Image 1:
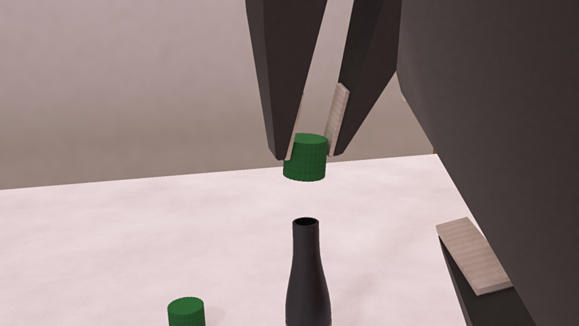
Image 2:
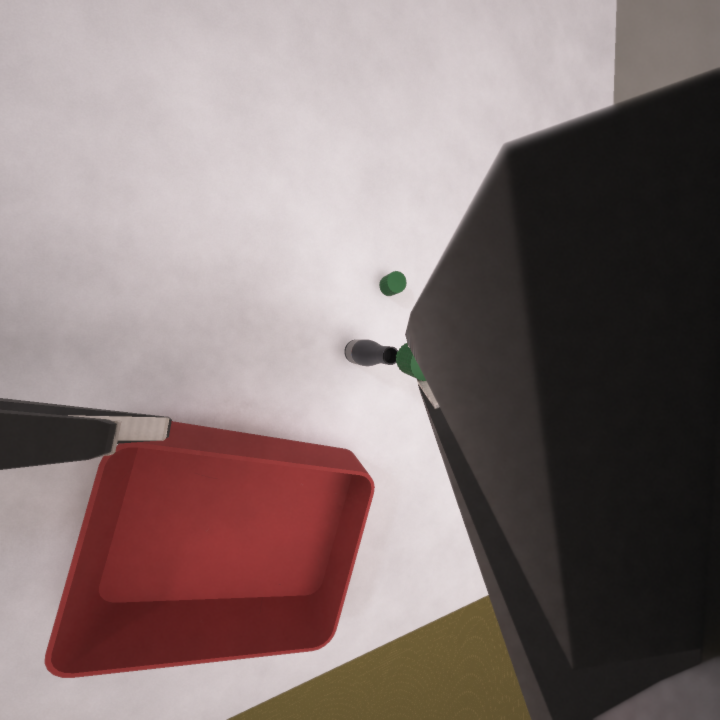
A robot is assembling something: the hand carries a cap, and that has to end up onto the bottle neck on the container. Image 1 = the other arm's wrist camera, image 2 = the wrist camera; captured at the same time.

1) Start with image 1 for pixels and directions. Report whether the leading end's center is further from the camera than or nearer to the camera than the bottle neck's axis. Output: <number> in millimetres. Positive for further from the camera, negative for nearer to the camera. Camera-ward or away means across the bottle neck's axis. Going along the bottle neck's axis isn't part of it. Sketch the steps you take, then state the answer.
Image 1: leading end at (303, 174), bottle neck at (305, 221)
Image 2: leading end at (411, 357), bottle neck at (391, 355)
Let g be the gap along the axis, d the offset away from image 1's camera, and s the offset to the right in image 1
s ≈ -0.1 mm
In image 1 it looks 18.6 mm out along the axis: 0.93 g + 0.36 d = 18.6
In image 2 it looks 10.1 mm out along the axis: 0.45 g + 0.89 d = 10.1
Solving: g = 19.4 mm, d = 1.5 mm
So: 1.5

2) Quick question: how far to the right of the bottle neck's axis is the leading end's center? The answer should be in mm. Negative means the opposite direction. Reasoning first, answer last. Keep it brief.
Leading end at (303, 174), bottle neck at (305, 221)
Gap along the axis ≈ 19.3 mm
Pushed straight on, it lands at (305, 220)
Its miss has a component of 0.2 px to the left
Scale that way ≈ 2.45 px/mm
Offset = 0.2 / 2.45 = 0.1 mm
So: -0.1

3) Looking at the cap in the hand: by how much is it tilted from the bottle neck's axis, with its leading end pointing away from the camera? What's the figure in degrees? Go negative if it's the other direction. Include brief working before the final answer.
If it were straight, the cap would be seen about 74° from end-on
It's seen about 72° from end-on
Its rear end leans 74 - 72 = 2° nearer to the camera, so its leading end points further from the camera
So: 2

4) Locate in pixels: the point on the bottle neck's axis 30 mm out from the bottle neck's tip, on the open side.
(303, 149)

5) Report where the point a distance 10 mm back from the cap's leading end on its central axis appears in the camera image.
(305, 150)

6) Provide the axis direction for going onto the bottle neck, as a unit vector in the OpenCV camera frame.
[0.04, 0.96, 0.26]

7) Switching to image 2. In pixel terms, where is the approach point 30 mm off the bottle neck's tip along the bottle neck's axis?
(420, 359)

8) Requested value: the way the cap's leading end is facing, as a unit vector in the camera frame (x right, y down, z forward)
[-0.27, -0.16, 0.95]

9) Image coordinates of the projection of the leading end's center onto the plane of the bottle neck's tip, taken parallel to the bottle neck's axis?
(393, 355)

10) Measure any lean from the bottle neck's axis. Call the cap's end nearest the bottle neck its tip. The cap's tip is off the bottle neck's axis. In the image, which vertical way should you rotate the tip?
Down

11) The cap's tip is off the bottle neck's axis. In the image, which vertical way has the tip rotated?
Up

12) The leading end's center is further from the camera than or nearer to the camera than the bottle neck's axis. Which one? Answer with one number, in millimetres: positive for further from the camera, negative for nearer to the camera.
1.7
